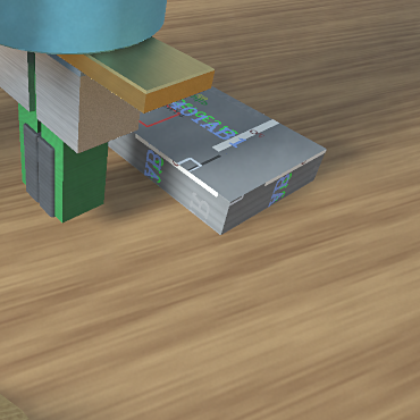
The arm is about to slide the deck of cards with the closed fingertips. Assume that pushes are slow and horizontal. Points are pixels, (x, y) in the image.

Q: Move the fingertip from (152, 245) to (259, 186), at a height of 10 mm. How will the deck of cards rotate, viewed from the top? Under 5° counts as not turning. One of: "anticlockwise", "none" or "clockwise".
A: anticlockwise
